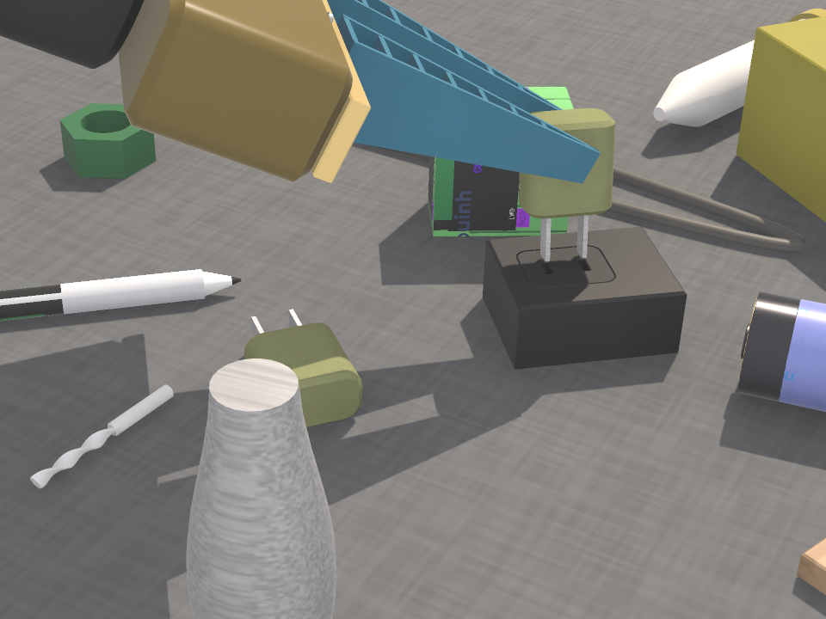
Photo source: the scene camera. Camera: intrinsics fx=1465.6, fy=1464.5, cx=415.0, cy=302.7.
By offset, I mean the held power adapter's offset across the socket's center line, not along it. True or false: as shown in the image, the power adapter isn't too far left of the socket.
False
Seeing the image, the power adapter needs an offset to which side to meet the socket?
The right
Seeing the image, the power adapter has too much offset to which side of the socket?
The left
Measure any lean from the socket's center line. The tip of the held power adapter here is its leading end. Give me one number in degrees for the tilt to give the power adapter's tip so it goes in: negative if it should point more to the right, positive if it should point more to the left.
+3°
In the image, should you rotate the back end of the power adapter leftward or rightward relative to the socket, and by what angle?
Rightward, 3°
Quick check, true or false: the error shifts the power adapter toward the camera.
False
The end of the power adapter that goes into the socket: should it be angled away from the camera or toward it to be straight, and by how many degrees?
Away from the camera, 9°
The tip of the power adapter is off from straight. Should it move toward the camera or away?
away
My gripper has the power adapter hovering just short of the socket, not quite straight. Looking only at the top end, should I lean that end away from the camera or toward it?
Toward the camera.
